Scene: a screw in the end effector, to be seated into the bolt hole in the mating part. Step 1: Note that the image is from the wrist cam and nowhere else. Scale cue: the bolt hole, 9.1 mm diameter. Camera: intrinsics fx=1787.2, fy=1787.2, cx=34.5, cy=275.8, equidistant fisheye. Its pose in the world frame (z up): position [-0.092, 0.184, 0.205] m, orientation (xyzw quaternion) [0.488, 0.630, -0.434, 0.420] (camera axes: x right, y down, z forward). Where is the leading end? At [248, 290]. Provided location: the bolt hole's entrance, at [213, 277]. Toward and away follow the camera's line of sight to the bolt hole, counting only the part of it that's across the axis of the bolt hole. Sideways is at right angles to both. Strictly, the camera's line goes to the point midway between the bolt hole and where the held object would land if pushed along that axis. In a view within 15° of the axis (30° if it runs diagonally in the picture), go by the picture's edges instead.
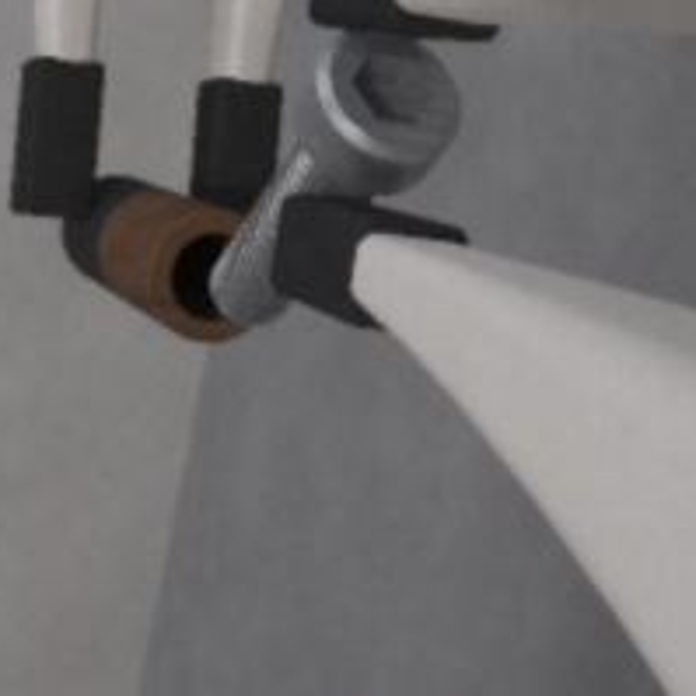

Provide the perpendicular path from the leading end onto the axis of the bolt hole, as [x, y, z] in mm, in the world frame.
[0.2, 0.0, 0.3]

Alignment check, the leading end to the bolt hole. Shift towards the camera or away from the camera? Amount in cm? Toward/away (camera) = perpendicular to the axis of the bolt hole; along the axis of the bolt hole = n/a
0.0 cm

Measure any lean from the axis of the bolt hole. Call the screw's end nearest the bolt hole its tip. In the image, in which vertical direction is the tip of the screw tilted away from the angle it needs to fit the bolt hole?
Down

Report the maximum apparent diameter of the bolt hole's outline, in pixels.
90

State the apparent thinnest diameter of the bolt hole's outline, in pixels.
85

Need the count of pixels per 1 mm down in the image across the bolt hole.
10.0

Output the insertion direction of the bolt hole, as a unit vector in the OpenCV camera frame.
[-0.19, -0.14, 0.97]

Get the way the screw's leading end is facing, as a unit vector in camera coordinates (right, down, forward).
[-0.22, 0.45, 0.87]

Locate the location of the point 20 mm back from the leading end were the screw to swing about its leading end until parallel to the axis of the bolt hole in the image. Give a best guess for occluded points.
[321, 325]

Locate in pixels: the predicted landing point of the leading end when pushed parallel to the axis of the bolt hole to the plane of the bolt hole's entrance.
[216, 275]

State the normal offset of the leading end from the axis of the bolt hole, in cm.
0.0
